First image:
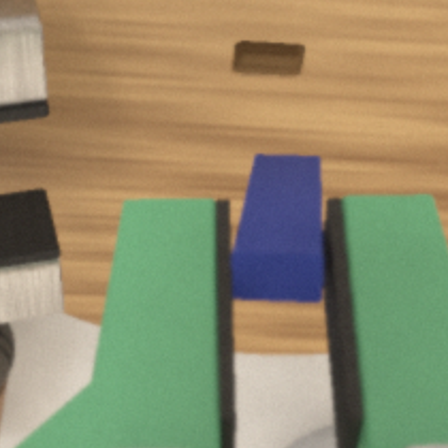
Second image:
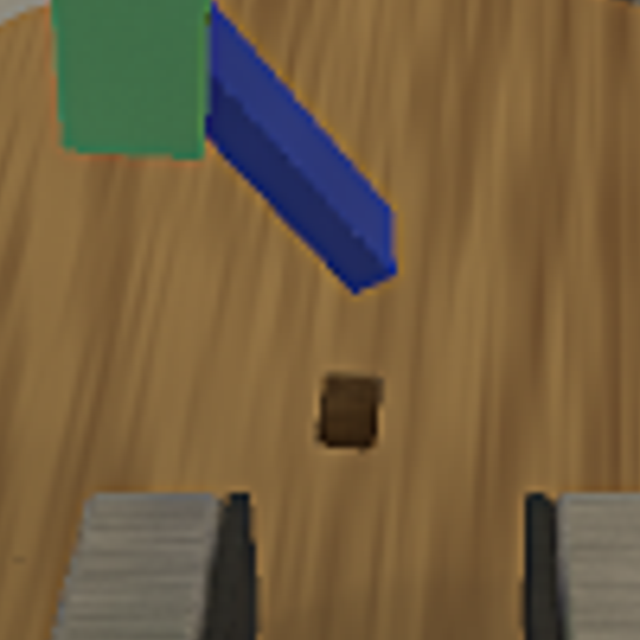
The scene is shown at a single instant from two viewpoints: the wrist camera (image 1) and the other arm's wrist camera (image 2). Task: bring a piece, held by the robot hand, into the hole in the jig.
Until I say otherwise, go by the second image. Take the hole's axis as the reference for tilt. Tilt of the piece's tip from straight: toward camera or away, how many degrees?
Away, 9°

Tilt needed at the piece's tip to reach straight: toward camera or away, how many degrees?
Toward, 9°

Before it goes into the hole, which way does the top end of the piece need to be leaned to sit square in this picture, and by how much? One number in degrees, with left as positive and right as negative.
-34°

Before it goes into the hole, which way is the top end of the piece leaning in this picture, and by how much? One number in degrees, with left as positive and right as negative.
34°

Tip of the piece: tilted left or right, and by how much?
Right by 34°

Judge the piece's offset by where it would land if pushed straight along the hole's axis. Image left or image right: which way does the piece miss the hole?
Image right

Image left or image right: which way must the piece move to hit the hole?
Image left

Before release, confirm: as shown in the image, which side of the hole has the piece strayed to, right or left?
Right

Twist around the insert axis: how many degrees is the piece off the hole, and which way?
6°, counterclockwise

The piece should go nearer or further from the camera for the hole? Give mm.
Nearer, 1 mm.

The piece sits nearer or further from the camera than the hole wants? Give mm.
Further, 1 mm.

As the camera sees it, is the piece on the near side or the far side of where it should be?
the far side
